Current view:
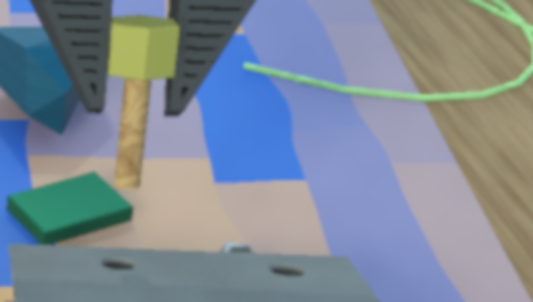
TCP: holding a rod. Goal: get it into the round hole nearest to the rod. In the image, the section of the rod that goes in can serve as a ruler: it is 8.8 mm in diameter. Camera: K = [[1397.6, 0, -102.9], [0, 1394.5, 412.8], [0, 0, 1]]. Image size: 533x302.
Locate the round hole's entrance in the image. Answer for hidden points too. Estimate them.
[118, 263]
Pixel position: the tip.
[126, 185]
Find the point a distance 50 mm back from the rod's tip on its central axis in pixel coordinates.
[142, 35]
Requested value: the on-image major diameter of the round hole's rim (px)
33 px
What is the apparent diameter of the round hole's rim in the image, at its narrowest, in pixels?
11 px
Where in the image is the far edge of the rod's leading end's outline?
[127, 181]
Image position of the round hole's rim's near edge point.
[118, 269]
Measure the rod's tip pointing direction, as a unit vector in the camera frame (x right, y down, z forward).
[-0.03, 0.89, 0.45]
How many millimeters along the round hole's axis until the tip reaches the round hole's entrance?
28 mm
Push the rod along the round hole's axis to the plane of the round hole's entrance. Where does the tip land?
[118, 262]
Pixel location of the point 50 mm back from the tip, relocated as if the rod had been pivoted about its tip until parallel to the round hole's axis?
[142, 35]
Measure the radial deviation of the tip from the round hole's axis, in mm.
1 mm
